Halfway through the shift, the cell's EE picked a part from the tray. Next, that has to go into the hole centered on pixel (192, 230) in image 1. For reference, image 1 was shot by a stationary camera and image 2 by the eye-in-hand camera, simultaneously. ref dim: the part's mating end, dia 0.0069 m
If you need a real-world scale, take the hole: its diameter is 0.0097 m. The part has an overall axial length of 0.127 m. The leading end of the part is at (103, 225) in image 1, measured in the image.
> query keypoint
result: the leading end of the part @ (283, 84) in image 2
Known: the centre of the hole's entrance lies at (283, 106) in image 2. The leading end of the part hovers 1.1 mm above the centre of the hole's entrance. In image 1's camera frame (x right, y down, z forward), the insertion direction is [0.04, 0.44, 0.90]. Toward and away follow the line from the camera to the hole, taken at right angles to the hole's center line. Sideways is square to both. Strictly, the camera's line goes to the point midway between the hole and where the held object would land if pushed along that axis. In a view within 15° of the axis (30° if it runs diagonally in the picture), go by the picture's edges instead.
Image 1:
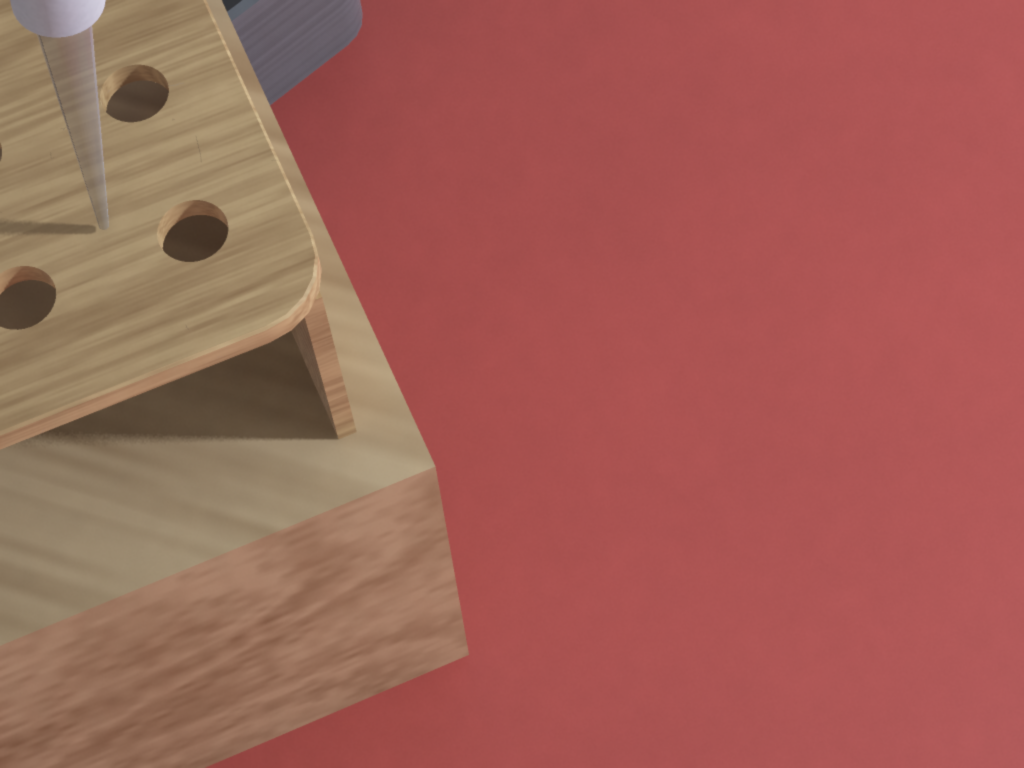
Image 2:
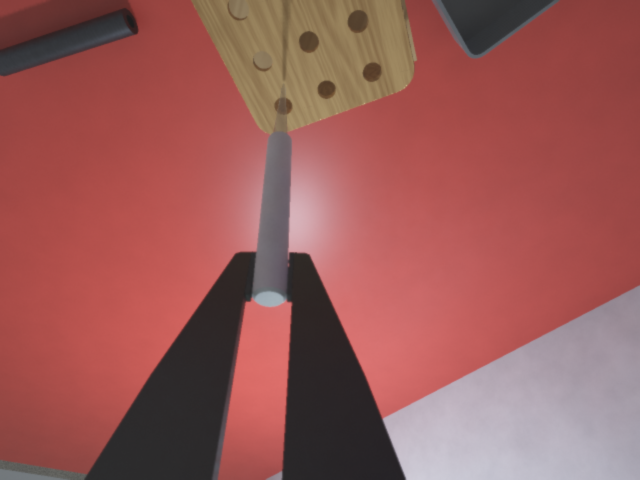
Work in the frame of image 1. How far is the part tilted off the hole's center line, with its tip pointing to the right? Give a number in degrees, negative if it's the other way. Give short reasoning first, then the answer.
Tip at (103, 225)
30 mm back along its center line: (77, 95)
If it were straight, that would be at (49, 99)
The difference has a component of 27.7 px to the right
At about 8.35 px/mm, that's 27.7 / 8.35 = 3.3 mm
Its back end leans asin(3.3 / 30) = 6° that way, so its tip points to the left
Answer: -6

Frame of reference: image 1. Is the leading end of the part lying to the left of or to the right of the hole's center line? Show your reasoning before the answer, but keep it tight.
Tip at (103, 225), hole at (192, 230)
Gap along the axis ≈ 1.1 mm
Pushed straight in, it lands at (105, 229)
Its miss has a component of 80.6 px to the left
Scale that way ≈ 7.48 px/mm
Offset = 80.6 / 7.48 = 10.8 mm
Answer: Left

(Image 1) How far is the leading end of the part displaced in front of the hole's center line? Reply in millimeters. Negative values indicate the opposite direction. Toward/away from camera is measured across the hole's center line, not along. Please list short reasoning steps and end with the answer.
Image 1: tip at (103, 225), hole at (192, 230)
Image 2: tip at (283, 84), hole at (283, 106)
Let g be the gap along the axis, d the offset away from image 1's camera, and s the offset to the right in image 1
s ≈ -10.8 mm
In image 1 it looks 4.5 mm out along the axis: 0.53 g + 0.85 d + 0.03 s = 4.5
In image 2 it looks -10.3 mm out along the axis: 0.42 g - 0.47 d + 0.78 s = -10.3
Solving: g = 1.1 mm, d = 5.0 mm
Answer: -5.0
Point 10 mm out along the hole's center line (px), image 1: (179, 192)
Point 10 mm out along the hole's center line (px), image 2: (282, 114)
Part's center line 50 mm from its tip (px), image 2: (279, 143)
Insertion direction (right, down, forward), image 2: [-0.01, -0.68, 0.73]
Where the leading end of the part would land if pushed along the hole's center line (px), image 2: (283, 83)

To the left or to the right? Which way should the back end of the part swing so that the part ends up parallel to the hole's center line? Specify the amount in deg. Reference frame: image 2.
Left, 2 degrees
